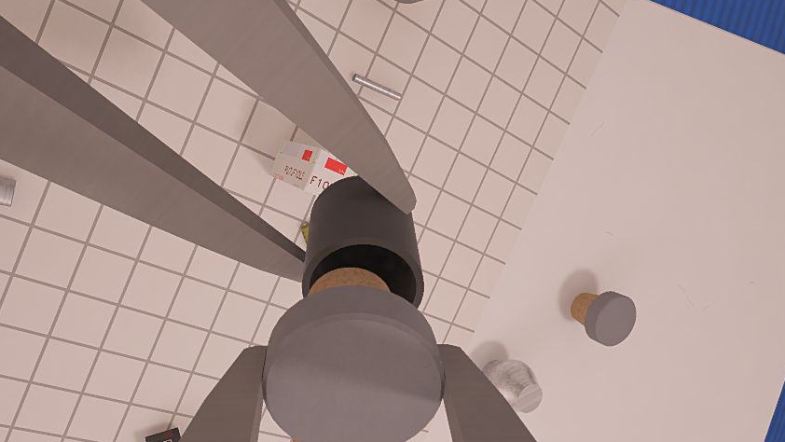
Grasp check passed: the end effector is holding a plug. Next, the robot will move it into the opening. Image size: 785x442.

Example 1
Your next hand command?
Swing the plug's back end 5° further from the camera, pivoting on its leading end. Shift the plug 3.6 mm to the right and 3.0 mm nearer to the camera. Then guide it straight in.
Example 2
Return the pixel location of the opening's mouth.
[362, 289]
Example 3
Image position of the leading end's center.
[349, 304]
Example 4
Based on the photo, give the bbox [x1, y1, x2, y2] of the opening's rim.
[309, 244, 416, 330]
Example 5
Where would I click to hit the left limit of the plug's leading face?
[306, 305]
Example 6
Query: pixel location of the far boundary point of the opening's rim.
[362, 330]
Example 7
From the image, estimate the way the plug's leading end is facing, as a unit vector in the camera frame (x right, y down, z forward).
[-0.01, -0.46, 0.89]
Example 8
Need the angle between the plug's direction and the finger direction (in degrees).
0°
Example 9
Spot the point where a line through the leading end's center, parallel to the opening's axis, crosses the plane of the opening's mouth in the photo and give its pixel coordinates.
[349, 298]
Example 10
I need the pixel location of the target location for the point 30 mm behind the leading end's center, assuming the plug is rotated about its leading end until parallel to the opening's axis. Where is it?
[349, 387]
